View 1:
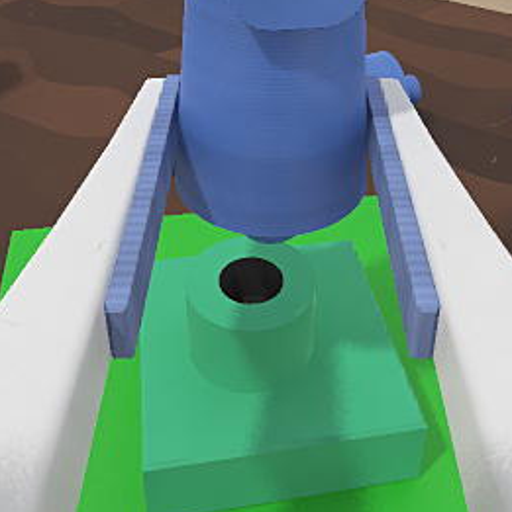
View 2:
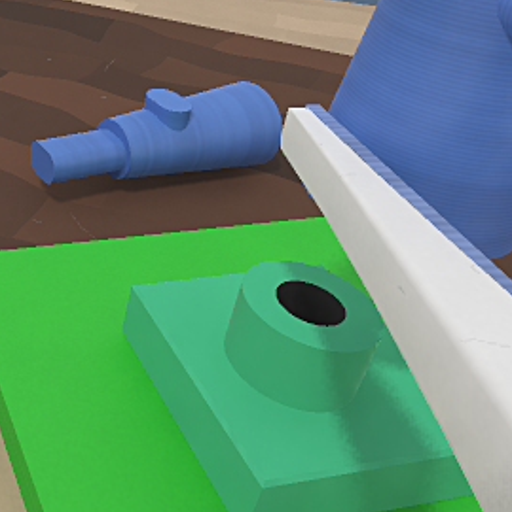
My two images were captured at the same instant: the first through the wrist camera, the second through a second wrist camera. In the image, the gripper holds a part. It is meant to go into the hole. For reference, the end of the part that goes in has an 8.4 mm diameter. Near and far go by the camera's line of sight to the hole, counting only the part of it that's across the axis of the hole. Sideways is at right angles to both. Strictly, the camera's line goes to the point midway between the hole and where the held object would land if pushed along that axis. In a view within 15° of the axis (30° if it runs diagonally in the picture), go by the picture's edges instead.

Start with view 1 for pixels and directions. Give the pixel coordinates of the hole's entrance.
[251, 279]

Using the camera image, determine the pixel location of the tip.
[270, 223]

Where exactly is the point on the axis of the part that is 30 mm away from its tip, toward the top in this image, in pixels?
[274, 9]

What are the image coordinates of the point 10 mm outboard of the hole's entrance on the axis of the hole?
[251, 226]

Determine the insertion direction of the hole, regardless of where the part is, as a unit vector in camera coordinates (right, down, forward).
[-0.02, 0.89, 0.46]

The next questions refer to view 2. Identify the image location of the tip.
[382, 247]

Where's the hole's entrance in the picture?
[310, 302]

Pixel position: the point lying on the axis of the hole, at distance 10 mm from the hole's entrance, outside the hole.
[329, 250]

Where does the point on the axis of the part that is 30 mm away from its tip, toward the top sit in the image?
[469, 41]

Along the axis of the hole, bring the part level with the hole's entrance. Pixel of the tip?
[347, 331]

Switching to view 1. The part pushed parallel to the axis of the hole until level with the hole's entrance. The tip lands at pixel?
[268, 309]

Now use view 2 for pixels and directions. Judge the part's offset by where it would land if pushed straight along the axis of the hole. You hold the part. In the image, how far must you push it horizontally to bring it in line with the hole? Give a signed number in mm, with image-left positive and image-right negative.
+6 mm

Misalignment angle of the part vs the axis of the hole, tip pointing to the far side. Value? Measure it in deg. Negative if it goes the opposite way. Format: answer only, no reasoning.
0

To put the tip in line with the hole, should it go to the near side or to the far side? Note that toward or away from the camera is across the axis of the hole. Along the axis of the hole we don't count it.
Far side

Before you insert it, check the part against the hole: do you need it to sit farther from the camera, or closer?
Farther

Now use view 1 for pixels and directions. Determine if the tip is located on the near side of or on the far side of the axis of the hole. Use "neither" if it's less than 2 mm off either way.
Near side
